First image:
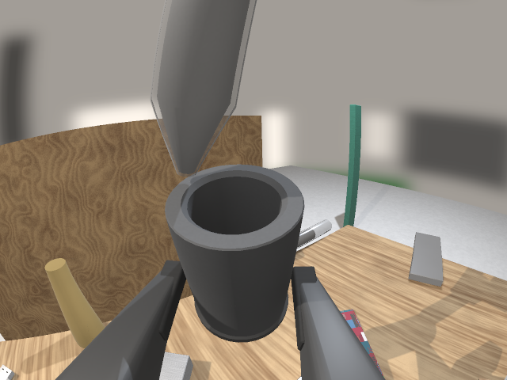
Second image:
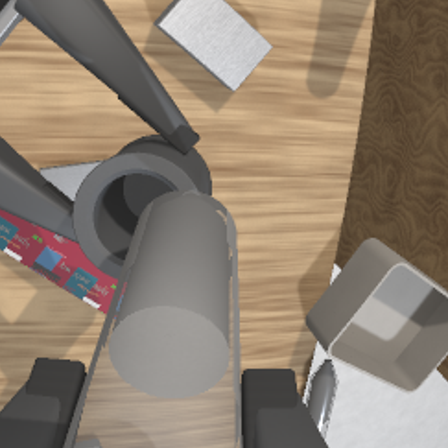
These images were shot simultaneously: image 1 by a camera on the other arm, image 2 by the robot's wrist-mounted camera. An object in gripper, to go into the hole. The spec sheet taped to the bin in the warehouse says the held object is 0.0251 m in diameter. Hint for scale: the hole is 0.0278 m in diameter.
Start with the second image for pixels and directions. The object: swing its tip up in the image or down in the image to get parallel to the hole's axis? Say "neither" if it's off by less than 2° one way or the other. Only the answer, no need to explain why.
down
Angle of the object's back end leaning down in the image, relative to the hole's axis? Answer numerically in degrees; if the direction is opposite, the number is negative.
13
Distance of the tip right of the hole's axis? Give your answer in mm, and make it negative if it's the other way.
16
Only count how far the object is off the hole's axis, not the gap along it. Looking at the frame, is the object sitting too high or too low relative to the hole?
Too high
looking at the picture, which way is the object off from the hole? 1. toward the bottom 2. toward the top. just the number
2
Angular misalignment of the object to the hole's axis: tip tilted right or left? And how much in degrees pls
right, 1°
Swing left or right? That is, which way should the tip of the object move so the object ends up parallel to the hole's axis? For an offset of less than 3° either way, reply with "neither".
neither
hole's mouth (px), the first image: x=233, y=196
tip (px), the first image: x=186, y=172
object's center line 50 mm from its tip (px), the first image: x=208, y=10
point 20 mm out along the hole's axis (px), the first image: x=230, y=129
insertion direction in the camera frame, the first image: [0.00, 0.83, 0.56]
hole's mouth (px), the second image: x=137, y=220
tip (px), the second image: x=191, y=200
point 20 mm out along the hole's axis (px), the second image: x=126, y=237
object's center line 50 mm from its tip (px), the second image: x=177, y=297
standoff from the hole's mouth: 3 mm
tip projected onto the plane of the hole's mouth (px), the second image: x=192, y=198
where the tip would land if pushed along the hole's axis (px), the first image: x=188, y=181
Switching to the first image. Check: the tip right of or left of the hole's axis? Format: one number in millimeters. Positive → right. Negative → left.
-13
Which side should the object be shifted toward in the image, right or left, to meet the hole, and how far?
Right, 13 mm
